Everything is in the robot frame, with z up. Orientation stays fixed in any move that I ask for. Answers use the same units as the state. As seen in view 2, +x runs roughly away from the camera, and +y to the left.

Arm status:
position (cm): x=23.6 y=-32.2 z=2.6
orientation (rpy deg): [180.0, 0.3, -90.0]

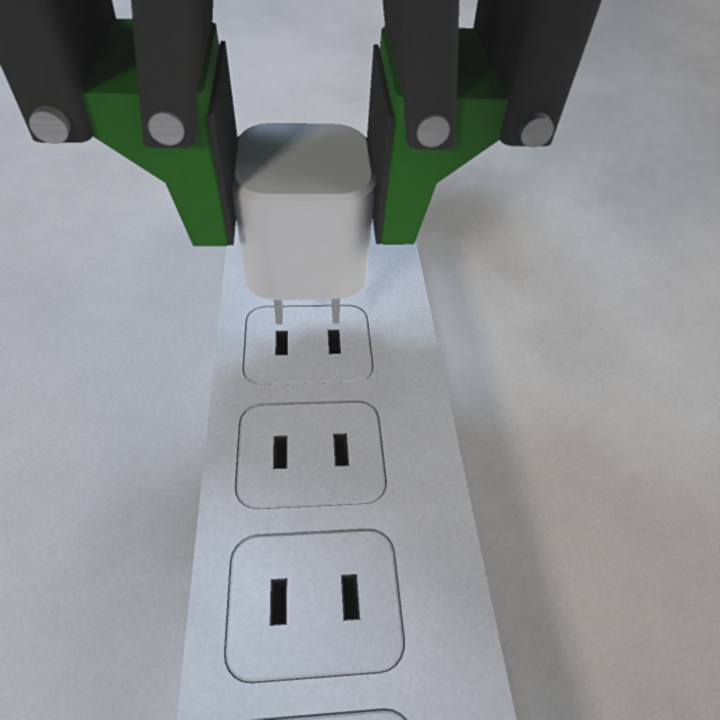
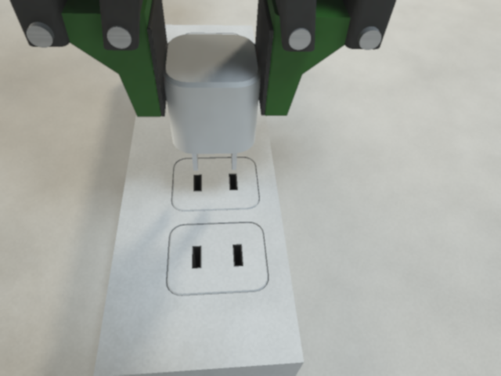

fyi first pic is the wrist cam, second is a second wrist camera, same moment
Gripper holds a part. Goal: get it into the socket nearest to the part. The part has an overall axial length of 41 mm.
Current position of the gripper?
x=23.6 y=-32.2 z=2.6
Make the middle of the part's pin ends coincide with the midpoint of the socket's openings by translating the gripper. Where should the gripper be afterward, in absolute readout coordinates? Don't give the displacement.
x=23.6 y=-32.2 z=1.6
